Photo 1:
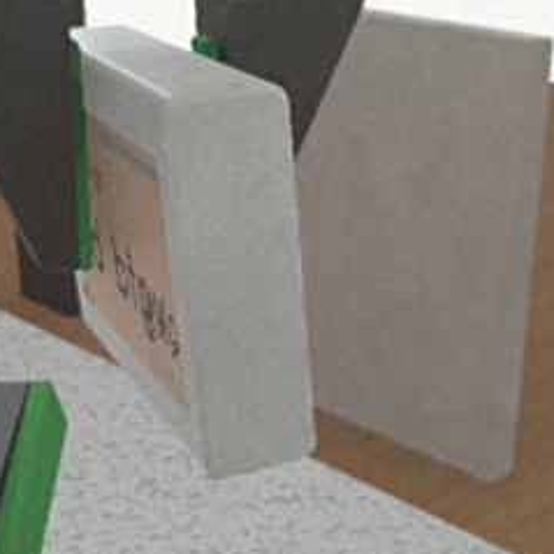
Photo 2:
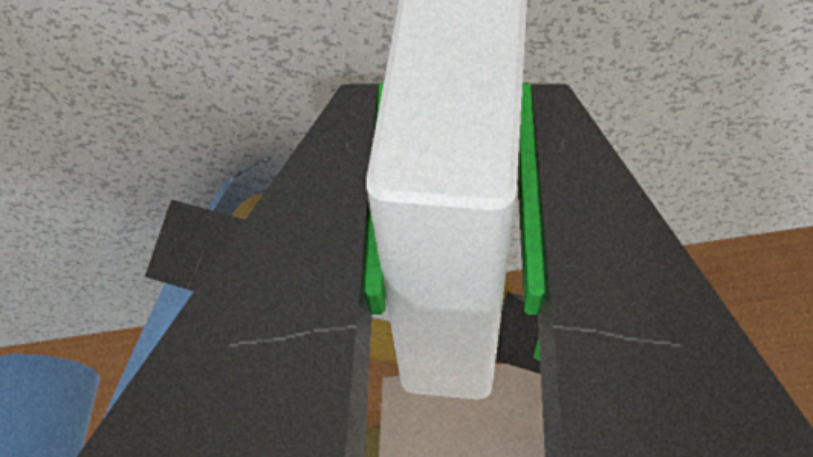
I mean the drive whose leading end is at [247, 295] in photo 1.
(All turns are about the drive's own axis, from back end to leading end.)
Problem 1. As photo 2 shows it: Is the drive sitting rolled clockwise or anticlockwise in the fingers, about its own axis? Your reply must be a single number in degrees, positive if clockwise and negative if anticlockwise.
5
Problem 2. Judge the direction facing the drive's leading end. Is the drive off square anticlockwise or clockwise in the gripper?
anticlockwise
